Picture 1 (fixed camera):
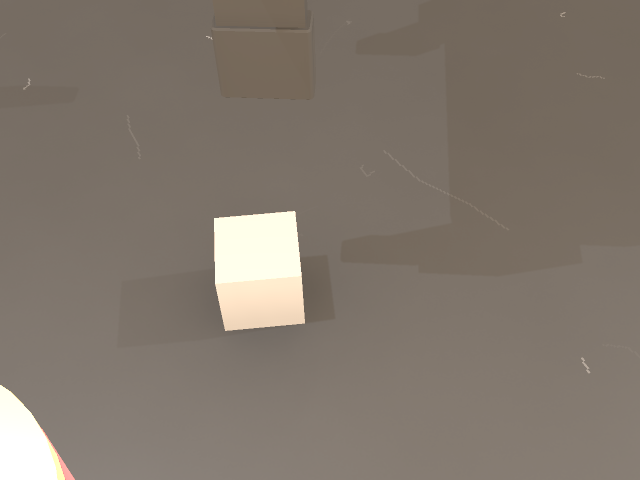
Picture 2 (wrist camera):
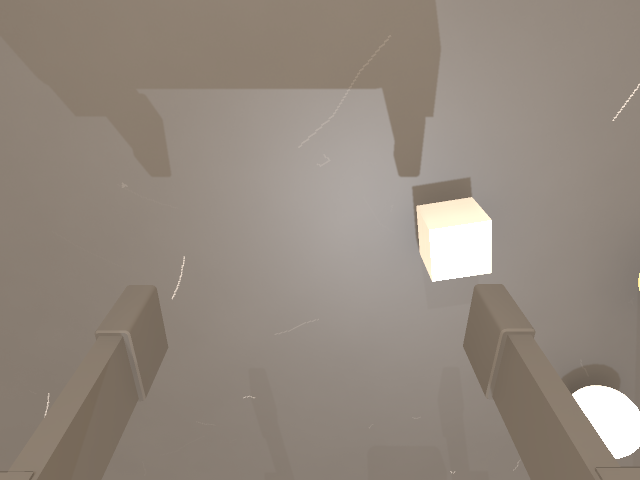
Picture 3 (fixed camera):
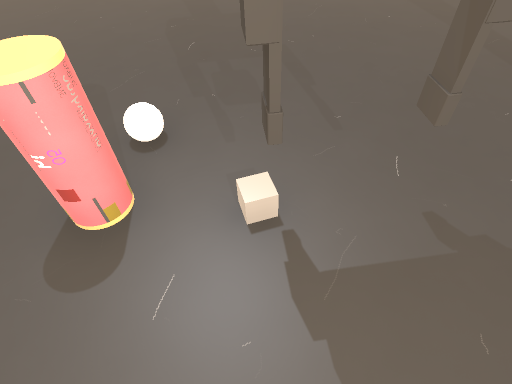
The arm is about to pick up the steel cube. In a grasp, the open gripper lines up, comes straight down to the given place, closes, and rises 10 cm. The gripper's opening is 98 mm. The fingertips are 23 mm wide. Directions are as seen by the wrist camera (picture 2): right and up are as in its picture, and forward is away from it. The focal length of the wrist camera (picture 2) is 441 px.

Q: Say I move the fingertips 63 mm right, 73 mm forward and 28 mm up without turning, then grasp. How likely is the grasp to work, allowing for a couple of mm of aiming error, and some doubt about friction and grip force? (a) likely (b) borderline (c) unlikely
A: a

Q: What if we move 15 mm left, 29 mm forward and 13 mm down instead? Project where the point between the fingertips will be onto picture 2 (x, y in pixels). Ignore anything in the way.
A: (278, 336)

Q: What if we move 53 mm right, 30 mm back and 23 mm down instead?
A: (524, 430)

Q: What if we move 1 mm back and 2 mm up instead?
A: (316, 311)
